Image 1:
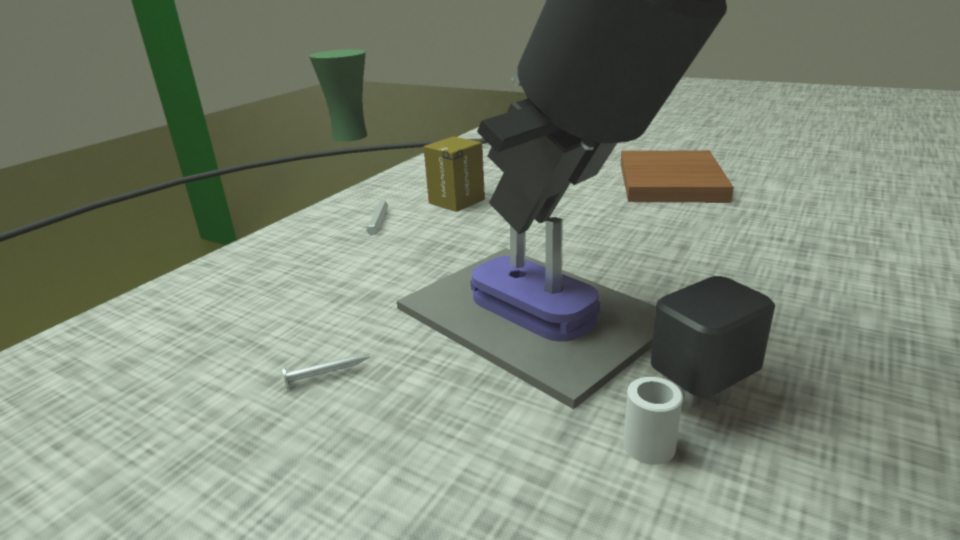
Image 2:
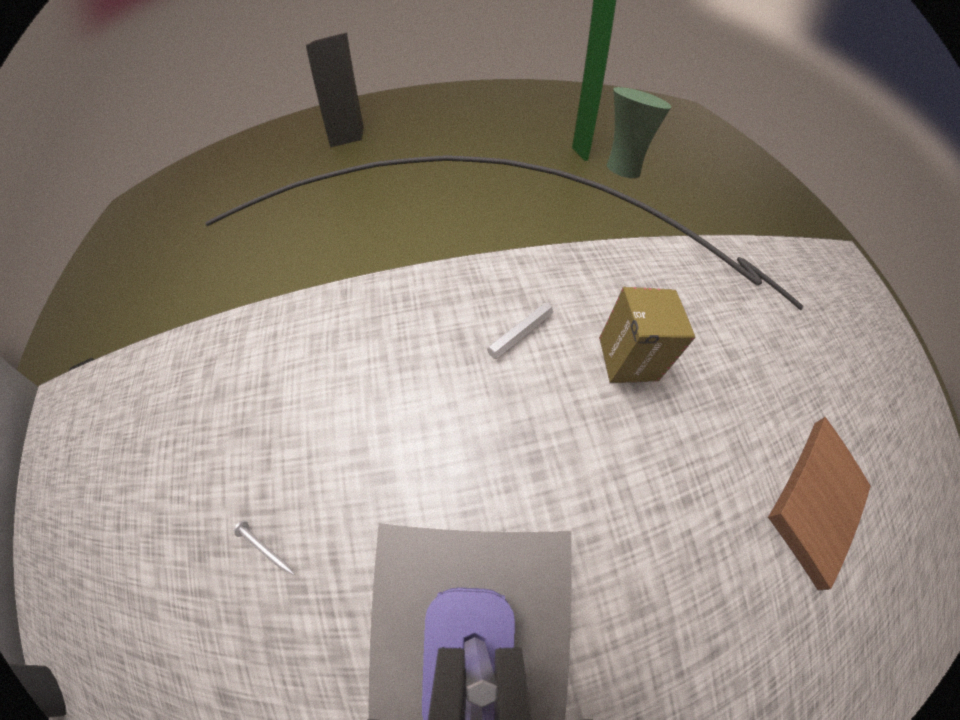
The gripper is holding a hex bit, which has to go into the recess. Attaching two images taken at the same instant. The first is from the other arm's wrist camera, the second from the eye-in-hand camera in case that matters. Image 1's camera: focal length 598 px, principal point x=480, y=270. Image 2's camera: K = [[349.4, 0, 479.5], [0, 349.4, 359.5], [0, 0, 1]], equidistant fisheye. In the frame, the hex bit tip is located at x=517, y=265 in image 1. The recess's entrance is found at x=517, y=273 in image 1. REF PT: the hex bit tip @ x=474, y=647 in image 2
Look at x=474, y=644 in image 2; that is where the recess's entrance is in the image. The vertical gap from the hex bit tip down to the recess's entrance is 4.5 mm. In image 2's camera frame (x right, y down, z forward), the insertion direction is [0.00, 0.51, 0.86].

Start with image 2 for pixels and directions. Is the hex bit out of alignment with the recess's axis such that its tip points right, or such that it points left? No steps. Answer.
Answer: left
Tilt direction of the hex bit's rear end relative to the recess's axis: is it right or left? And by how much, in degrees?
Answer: right, 3.0 degrees
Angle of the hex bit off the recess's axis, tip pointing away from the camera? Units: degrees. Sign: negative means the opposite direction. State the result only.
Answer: 0.0
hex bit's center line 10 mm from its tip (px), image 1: x=517, y=246
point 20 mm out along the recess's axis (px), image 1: x=516, y=236
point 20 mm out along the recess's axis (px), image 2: x=473, y=659
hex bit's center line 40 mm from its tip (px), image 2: x=481, y=687
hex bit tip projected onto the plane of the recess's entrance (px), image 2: x=474, y=644
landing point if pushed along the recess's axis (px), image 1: x=517, y=273
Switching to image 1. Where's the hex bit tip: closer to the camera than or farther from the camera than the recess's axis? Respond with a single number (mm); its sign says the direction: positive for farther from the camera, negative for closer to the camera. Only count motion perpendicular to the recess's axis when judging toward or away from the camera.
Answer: +0.2
